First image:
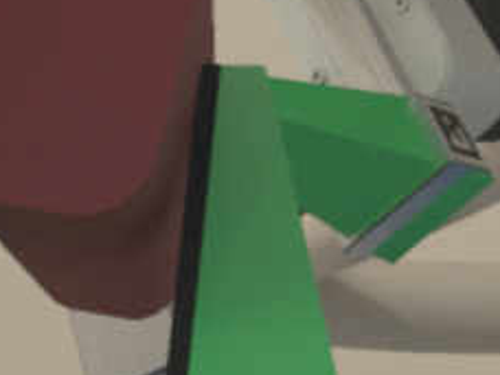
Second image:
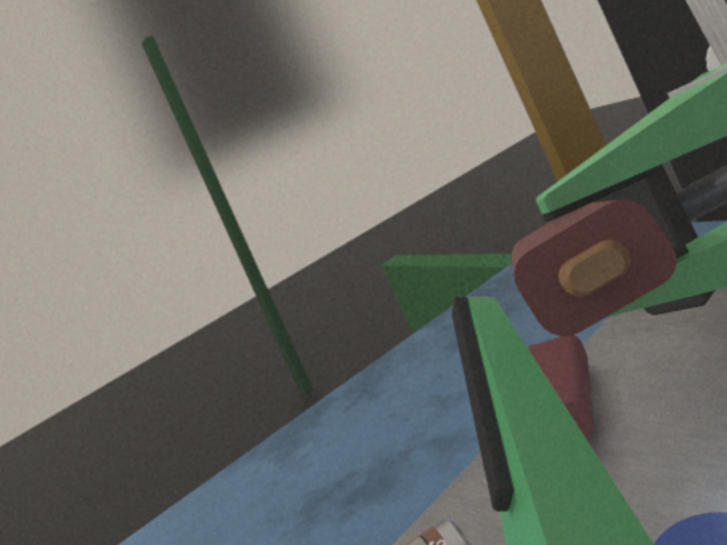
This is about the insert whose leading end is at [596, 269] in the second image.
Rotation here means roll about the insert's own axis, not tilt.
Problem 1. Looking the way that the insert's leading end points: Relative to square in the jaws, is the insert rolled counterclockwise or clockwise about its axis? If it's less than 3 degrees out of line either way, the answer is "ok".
Clockwise
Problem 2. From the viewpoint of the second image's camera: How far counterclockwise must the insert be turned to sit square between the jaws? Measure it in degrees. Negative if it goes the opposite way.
-9
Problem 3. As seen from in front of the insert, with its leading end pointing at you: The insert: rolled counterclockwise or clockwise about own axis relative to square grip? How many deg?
Counterclockwise, 9 degrees
